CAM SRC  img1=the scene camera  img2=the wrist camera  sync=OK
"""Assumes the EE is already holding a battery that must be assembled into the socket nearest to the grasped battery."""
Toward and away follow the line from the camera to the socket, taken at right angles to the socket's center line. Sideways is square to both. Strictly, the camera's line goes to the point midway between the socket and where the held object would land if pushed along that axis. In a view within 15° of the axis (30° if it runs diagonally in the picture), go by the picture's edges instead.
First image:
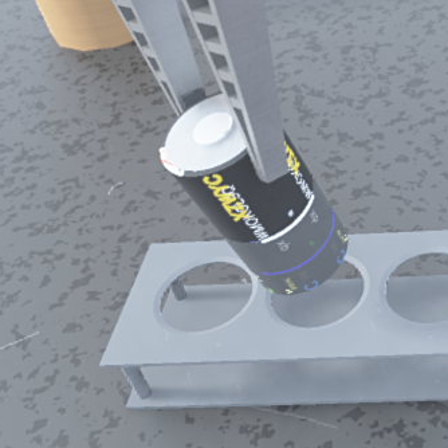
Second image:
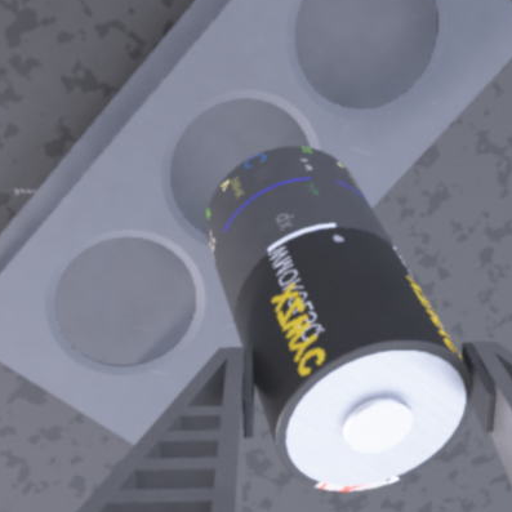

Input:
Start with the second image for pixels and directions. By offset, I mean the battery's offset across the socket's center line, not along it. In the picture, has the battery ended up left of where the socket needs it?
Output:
No
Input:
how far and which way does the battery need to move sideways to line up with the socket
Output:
3.1 mm left
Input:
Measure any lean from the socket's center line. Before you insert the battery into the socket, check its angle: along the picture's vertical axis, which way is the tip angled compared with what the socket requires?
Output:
Up
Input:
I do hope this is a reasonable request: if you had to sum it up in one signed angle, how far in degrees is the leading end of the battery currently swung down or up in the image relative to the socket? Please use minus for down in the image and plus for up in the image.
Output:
+13°
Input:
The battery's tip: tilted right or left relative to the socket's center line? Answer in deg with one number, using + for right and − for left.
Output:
1
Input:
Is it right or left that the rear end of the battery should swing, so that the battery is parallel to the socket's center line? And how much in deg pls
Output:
Right, 1 deg
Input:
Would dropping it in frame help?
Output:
No
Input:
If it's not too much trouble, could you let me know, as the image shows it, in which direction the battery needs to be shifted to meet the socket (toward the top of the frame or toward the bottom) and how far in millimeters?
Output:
Toward the top of the frame, 2.8 mm
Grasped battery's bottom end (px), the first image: (301, 253)
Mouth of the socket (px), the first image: (317, 289)
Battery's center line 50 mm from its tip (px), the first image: (232, 155)
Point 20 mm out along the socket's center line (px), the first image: (305, 250)
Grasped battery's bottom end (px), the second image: (283, 217)
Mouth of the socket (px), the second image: (243, 174)
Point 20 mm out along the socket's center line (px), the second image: (265, 201)
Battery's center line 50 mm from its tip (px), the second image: (356, 376)
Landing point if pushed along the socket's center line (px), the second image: (256, 185)
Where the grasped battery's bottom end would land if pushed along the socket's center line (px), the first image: (316, 298)
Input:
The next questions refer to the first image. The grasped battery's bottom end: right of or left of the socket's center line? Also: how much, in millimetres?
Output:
Left, 1.4 mm
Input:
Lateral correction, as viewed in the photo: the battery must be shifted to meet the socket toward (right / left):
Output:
Right
